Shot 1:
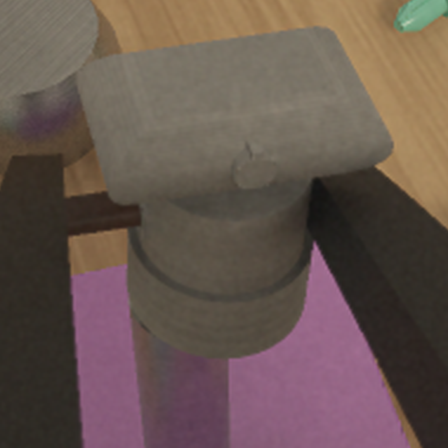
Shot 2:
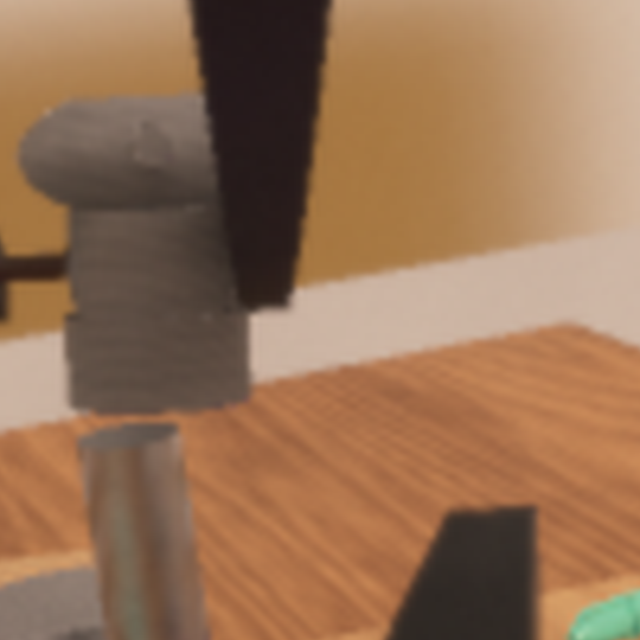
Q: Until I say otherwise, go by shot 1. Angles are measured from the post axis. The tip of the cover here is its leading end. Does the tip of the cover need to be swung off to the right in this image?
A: Yes.

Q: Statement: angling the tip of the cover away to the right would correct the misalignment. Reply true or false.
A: true

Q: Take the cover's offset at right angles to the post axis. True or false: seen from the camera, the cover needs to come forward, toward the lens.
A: False

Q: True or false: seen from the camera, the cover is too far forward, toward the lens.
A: True

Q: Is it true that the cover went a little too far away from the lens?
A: No

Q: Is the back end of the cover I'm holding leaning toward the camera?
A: No.

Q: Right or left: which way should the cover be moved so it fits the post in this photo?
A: left
